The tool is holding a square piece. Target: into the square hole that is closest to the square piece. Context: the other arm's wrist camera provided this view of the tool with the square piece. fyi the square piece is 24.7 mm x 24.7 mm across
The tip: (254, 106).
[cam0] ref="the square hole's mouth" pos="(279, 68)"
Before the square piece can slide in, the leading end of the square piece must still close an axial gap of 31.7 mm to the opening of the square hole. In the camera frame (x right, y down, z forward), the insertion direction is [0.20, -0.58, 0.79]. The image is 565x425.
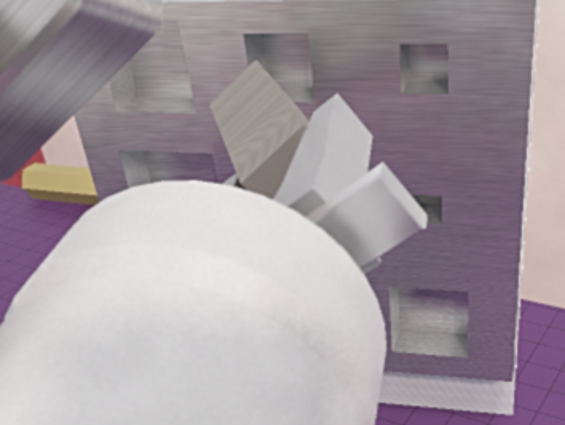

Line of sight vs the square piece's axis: 15.9°
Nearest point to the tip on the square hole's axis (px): (254, 92)
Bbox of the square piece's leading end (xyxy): [209, 59, 298, 150]
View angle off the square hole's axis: 24.7°
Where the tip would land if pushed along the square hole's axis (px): (280, 82)
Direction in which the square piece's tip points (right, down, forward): [-0.29, -0.51, 0.81]
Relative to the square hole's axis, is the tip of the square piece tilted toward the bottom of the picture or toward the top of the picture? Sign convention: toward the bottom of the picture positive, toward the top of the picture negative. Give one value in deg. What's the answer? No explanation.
3.6
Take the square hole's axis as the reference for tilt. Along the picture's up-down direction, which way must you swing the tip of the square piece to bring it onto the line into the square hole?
Upward
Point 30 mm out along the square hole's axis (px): (255, 90)
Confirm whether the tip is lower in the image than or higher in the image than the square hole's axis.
Lower
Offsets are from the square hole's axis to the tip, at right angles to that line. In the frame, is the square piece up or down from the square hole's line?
It's down from the line in the frame.
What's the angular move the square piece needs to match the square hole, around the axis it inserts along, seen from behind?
35.3 degrees clockwise
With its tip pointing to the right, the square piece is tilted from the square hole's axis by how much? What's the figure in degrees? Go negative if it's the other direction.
-28.4
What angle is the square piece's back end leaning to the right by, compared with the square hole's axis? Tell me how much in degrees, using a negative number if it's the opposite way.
28.4
